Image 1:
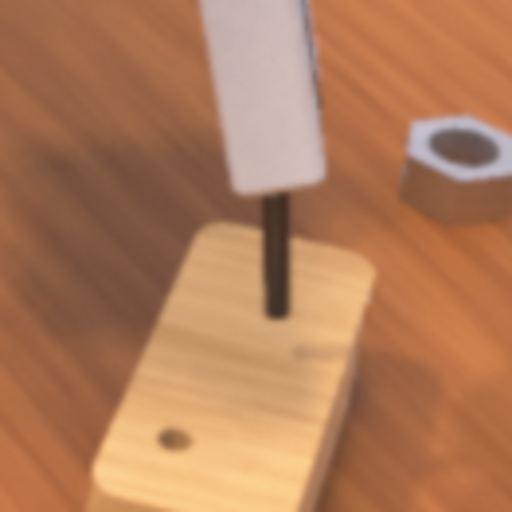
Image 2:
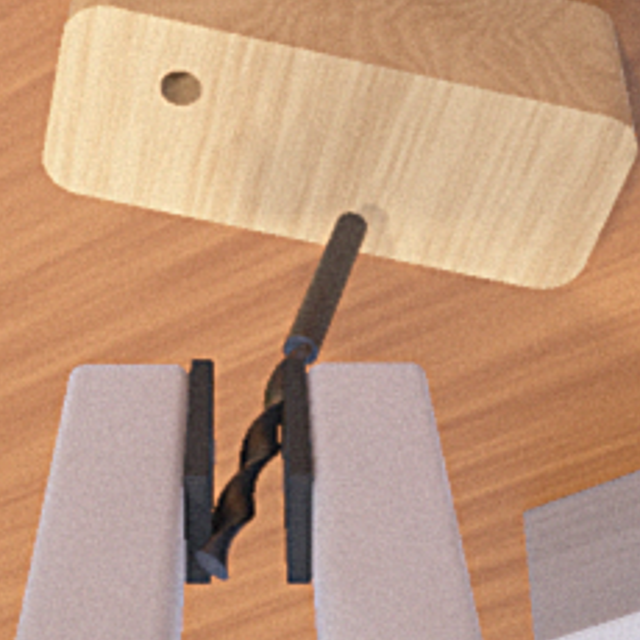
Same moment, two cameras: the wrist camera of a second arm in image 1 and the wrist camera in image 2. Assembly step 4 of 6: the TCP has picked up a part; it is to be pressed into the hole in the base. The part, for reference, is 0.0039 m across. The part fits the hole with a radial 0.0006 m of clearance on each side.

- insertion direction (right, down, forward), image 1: [-0.07, 0.78, 0.62]
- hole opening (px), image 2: (180, 88)
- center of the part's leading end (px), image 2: (352, 224)
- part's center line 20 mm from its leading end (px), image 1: (275, 213)
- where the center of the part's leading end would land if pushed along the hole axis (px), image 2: (353, 182)
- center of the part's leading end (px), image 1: (277, 312)
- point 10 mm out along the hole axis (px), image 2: (172, 137)
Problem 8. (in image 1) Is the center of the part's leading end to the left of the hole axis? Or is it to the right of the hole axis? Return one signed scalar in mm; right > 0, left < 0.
11.2
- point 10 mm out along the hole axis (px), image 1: (183, 383)
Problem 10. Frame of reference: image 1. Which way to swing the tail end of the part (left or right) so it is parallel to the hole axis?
right
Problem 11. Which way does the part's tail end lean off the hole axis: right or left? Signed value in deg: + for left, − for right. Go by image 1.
7.7
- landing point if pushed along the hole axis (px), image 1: (268, 359)
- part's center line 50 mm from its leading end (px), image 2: (247, 480)
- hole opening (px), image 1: (174, 440)
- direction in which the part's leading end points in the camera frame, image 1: [0.10, 0.66, 0.75]
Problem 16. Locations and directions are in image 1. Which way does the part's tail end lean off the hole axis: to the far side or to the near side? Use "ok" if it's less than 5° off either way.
near side
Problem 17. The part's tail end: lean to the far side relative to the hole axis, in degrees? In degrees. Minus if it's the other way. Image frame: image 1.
-11.9
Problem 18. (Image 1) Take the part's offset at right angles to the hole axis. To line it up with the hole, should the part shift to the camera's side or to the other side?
the camera's side
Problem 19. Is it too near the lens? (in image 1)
No
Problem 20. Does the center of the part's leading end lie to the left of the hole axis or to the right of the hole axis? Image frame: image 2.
right
